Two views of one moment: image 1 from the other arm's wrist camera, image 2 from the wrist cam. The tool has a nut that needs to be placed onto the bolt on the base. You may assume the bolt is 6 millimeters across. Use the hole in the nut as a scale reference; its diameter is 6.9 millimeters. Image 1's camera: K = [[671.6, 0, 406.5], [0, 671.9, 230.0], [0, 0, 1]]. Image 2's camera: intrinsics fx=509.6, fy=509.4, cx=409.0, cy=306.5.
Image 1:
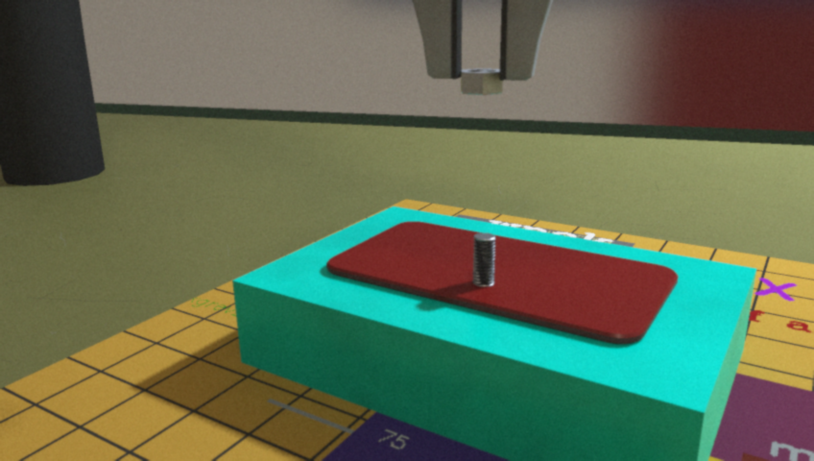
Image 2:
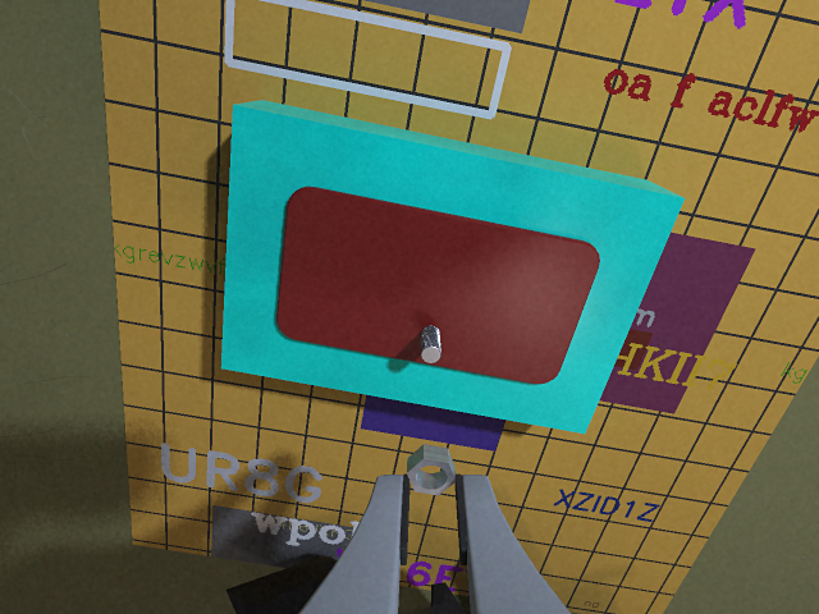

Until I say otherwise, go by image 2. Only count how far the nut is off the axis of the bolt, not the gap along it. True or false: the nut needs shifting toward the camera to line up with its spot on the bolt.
True

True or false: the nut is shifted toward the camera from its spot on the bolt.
False
